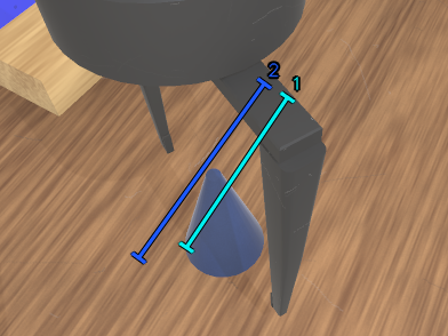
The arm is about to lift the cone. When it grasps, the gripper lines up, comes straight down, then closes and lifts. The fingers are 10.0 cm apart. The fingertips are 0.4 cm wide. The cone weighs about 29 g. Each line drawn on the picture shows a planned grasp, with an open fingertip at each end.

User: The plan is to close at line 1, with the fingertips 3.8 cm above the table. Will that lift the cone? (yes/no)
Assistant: yes
